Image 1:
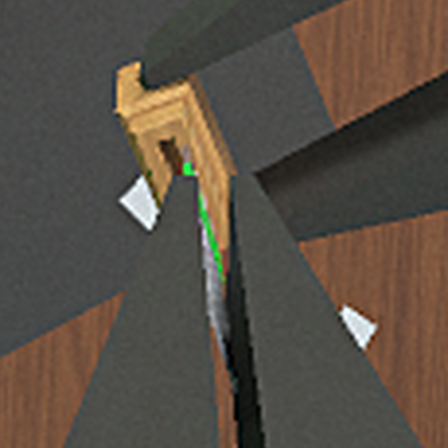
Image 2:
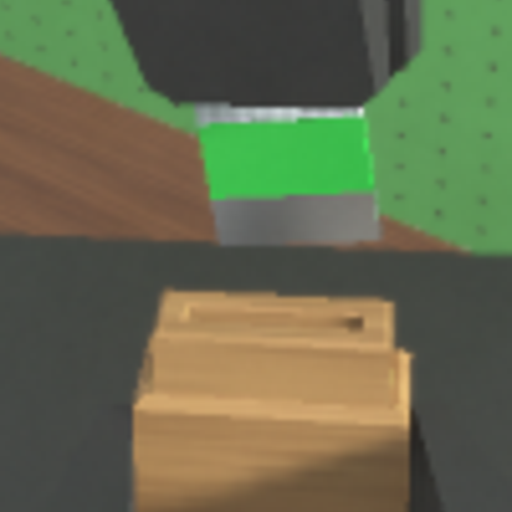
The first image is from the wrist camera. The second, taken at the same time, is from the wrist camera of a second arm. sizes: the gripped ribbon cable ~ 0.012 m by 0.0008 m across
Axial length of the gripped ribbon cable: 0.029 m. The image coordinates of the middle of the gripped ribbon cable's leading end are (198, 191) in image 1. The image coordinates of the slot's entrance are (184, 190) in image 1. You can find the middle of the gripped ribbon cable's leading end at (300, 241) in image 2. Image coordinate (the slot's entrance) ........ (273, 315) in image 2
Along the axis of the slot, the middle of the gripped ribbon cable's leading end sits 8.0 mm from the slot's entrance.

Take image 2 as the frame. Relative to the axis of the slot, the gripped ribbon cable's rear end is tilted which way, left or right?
Left
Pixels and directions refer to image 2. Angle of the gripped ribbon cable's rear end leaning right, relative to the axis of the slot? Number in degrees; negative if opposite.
-8
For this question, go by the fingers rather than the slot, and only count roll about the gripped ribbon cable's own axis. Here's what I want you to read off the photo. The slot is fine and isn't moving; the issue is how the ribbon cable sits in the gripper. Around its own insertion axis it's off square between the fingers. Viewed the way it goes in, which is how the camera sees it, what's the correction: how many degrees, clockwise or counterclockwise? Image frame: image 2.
16 degrees clockwise
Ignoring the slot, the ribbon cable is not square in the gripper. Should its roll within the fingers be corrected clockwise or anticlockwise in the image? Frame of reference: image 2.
Clockwise
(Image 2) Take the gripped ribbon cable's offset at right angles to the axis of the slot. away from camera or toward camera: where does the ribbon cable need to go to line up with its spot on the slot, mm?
away from camera, 2.5 mm
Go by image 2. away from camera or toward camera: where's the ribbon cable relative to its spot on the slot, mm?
toward camera, 2.5 mm
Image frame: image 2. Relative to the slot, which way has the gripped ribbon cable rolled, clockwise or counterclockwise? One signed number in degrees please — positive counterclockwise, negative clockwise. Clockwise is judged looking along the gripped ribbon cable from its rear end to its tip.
-5
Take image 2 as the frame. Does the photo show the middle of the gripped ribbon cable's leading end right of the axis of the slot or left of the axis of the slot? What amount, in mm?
Right, 2.1 mm
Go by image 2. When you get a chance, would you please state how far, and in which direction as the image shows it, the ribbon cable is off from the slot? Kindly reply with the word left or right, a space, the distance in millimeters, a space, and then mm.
right 2.1 mm
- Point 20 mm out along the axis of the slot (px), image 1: (189, 260)
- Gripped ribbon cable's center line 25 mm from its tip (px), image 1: (218, 322)
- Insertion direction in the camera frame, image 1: [0.05, -0.16, 0.99]
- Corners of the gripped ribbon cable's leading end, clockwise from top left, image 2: (222, 241), (382, 235), (380, 241), (219, 246)
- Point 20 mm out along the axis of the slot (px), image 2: (270, 78)
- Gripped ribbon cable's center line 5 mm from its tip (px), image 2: (290, 180)
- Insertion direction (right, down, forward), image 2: [0.04, 0.93, 0.36]
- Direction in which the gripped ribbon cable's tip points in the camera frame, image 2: [0.18, 0.93, 0.32]
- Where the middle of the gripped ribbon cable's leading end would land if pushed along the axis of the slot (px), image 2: (300, 334)
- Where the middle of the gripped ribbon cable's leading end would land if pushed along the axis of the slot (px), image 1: (196, 166)
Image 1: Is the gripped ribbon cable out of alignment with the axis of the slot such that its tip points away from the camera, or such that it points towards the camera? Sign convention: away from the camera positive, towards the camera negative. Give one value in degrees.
-8
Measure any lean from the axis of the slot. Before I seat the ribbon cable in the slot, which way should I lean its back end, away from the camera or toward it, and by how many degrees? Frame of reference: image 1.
Toward the camera, by 8 degrees.
